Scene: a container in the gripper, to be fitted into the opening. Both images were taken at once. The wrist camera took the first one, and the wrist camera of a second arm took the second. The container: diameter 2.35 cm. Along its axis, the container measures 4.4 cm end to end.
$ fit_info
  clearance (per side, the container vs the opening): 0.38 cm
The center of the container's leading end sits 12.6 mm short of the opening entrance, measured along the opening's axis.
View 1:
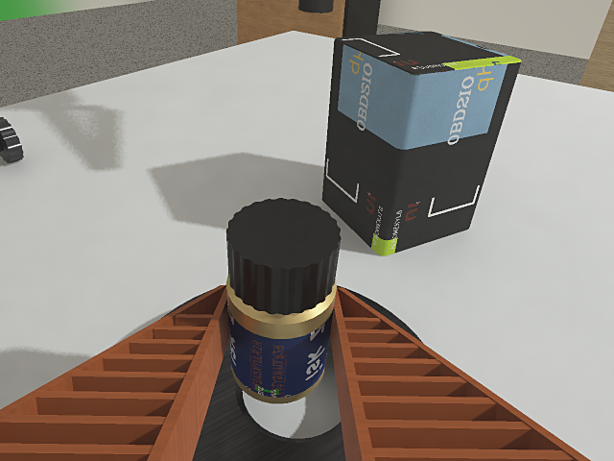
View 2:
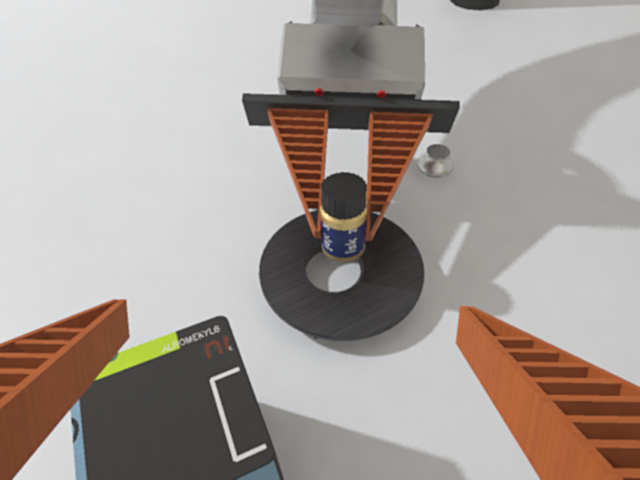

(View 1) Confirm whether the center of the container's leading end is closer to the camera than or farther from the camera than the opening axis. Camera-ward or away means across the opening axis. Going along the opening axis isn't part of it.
closer
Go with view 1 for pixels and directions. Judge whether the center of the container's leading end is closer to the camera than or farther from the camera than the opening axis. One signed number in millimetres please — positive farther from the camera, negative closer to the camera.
-4
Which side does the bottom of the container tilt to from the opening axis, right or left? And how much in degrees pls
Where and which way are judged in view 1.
1° left
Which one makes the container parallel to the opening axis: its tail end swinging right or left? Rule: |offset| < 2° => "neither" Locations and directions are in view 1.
neither
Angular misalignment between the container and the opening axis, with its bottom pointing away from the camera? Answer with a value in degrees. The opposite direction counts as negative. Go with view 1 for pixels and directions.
3
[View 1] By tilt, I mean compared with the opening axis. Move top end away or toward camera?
away
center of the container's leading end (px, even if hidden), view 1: [278, 365]
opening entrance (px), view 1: [298, 382]
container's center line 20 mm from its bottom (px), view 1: [280, 313]
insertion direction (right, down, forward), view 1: [-0.05, 0.82, 0.58]
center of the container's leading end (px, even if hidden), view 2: [343, 248]
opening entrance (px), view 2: [333, 267]
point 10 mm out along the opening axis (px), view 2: [333, 256]
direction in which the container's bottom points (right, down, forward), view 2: [0.04, 0.68, 0.73]
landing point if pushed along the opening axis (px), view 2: [343, 262]
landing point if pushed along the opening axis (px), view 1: [277, 395]
